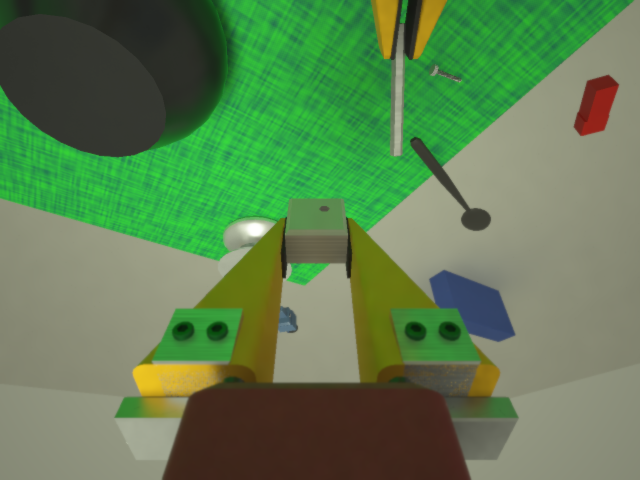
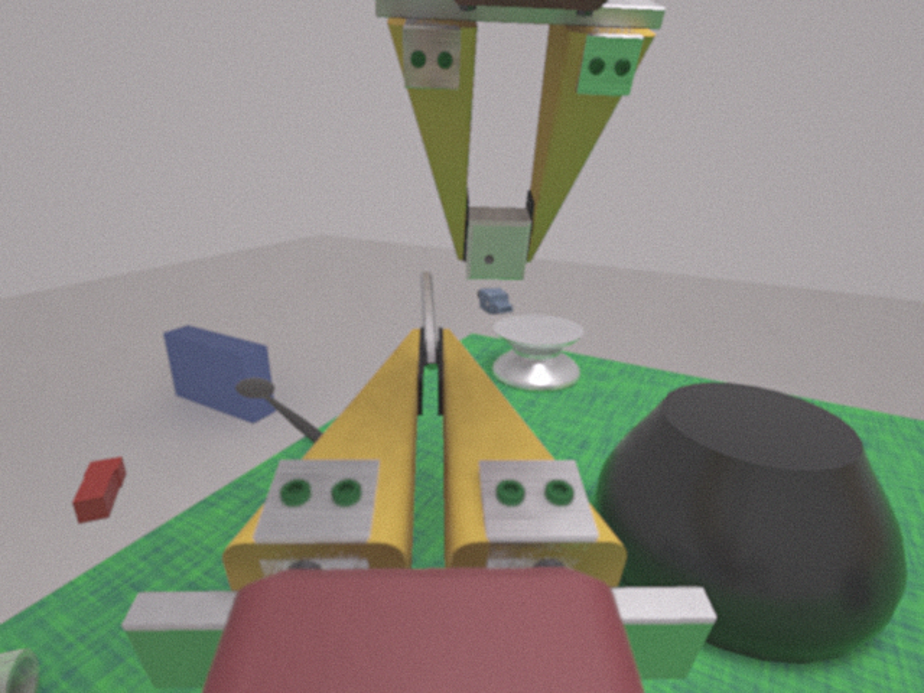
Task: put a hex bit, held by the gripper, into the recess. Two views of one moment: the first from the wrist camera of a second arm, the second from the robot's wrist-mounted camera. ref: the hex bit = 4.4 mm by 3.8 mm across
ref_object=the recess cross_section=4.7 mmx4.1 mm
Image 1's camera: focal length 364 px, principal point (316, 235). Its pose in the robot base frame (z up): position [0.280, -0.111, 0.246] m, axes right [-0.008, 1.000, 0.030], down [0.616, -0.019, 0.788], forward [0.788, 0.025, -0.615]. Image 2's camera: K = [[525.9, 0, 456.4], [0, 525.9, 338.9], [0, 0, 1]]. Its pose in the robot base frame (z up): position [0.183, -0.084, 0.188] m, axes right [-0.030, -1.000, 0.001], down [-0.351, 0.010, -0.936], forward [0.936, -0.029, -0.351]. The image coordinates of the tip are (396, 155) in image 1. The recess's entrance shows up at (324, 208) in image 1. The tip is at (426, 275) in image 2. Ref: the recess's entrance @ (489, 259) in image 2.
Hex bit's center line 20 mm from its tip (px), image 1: (397, 95)
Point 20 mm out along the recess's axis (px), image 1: (325, 165)
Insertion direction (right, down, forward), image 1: [0.00, 0.79, 0.61]
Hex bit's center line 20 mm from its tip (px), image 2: (428, 316)
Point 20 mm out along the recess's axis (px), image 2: (493, 283)
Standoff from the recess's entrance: 0.0273 m
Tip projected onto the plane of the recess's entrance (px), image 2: (427, 242)
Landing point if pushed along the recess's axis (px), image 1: (387, 218)
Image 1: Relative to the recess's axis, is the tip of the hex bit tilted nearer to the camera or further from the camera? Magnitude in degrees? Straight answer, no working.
Nearer, 14°
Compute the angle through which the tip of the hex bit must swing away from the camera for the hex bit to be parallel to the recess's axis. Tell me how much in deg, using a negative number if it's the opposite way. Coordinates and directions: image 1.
14
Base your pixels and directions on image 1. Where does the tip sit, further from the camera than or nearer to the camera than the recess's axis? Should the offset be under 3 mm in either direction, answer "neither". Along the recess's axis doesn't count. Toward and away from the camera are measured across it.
Nearer
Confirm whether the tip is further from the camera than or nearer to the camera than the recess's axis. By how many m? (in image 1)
Nearer, 0.0038 m
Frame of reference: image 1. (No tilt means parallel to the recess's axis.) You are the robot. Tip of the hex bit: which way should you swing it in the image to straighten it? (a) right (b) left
b
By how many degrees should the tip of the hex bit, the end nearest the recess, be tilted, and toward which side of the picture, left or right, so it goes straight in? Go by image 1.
5° to the left
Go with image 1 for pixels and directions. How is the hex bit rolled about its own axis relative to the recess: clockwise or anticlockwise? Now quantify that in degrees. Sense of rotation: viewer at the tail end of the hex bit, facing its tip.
Hard to tell from this view: probably between 7° clockwise and 28° anticlockwise. I'd look again from closer, or from another side.
